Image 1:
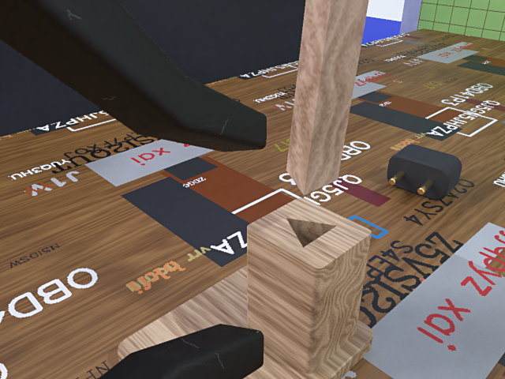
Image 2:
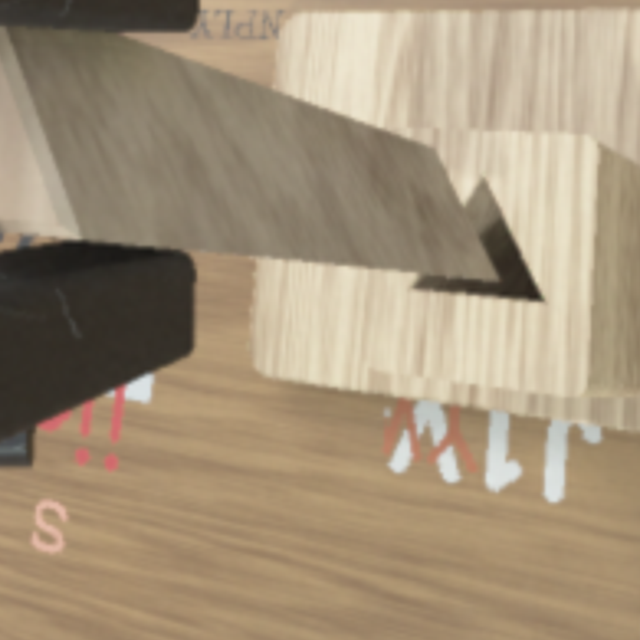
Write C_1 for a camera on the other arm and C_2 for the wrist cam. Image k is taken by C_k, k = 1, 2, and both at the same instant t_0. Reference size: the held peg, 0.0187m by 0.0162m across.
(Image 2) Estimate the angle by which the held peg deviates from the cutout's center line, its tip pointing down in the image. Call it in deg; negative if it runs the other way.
-1
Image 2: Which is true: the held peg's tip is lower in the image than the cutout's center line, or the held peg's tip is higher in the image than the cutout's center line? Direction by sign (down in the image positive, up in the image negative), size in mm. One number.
-1.4
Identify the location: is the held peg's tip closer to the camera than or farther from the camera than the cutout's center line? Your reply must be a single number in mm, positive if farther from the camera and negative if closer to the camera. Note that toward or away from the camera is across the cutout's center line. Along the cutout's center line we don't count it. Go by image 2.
0.2
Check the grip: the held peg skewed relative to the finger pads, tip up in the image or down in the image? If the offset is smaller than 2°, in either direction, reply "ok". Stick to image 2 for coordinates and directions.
Down
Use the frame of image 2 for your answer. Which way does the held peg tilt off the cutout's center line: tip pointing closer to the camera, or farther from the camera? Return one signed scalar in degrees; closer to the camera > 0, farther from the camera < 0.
-4
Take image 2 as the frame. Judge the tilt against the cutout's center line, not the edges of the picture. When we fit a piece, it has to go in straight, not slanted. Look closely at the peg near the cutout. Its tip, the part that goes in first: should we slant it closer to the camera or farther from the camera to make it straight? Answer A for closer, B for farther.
A
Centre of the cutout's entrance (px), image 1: x=308, y=229
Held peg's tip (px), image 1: x=308, y=183
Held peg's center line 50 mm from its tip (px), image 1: x=330, y=35
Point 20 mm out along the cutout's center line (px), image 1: x=312, y=181
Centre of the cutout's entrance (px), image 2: x=478, y=254
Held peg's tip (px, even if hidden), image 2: x=431, y=232
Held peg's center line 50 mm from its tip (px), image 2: x=278, y=203
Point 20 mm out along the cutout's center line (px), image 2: x=426, y=242
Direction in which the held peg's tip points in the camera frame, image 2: [0.47, 0.21, 0.86]
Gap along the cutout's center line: 18.5 mm
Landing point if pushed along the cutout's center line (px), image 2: x=478, y=244
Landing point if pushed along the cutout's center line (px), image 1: x=305, y=227
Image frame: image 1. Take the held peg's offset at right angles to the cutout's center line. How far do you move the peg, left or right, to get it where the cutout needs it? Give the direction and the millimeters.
1.1 mm right
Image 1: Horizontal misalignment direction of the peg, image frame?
left
